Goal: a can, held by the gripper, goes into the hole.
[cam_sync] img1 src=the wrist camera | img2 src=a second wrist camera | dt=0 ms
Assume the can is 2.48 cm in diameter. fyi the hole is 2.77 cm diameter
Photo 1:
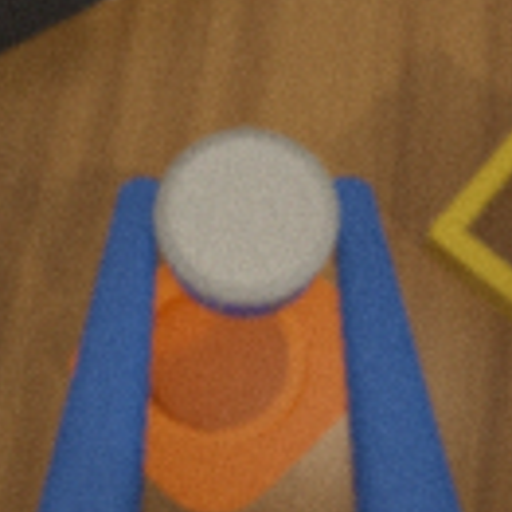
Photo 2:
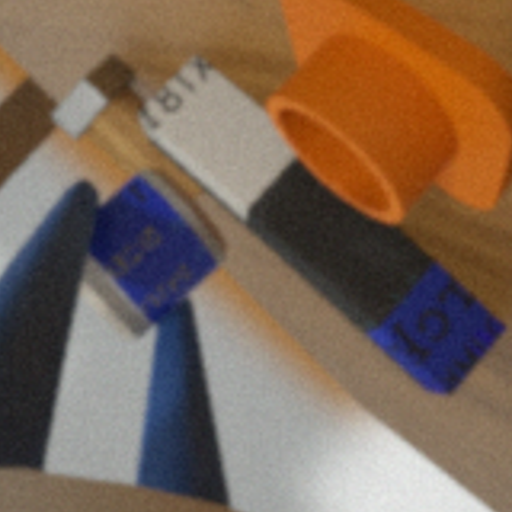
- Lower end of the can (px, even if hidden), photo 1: x=244, y=245
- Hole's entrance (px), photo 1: x=211, y=357
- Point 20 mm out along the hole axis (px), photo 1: x=195, y=349
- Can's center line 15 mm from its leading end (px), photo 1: x=245, y=227
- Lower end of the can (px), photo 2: x=191, y=208
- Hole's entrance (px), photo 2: x=333, y=161
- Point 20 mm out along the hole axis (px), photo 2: x=261, y=239
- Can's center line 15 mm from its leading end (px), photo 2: x=134, y=258
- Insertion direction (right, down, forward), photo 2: [0.68, -0.73, 0.05]
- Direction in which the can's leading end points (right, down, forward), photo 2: [0.74, -0.66, 0.10]
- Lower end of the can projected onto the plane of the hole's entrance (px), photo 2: x=269, y=125
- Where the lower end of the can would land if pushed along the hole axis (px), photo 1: x=257, y=268
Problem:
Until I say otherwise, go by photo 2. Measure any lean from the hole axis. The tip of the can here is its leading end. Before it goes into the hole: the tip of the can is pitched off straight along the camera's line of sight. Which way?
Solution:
Away from the lens
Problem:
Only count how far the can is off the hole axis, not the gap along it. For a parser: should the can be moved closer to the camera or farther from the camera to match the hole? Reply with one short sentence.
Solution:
It should be moved closer to the camera.
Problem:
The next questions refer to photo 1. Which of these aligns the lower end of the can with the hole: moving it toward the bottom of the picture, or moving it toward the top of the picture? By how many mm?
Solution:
16.9 mm down
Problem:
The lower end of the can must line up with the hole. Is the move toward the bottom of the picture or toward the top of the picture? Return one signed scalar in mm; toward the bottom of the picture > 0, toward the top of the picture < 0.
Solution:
16.9
